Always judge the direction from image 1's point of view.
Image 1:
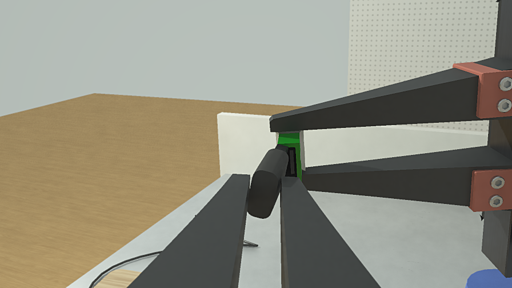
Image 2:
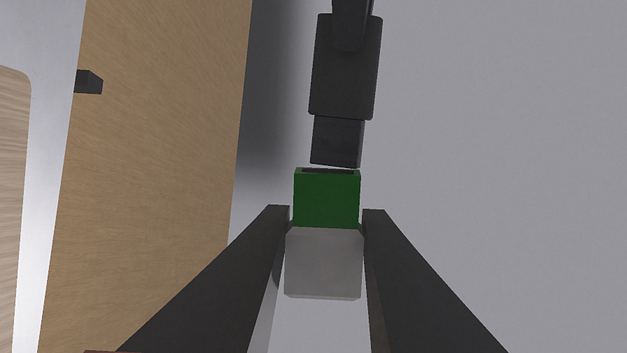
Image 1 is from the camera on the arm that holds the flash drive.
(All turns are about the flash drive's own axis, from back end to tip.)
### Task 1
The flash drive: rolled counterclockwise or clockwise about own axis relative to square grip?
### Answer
clockwise
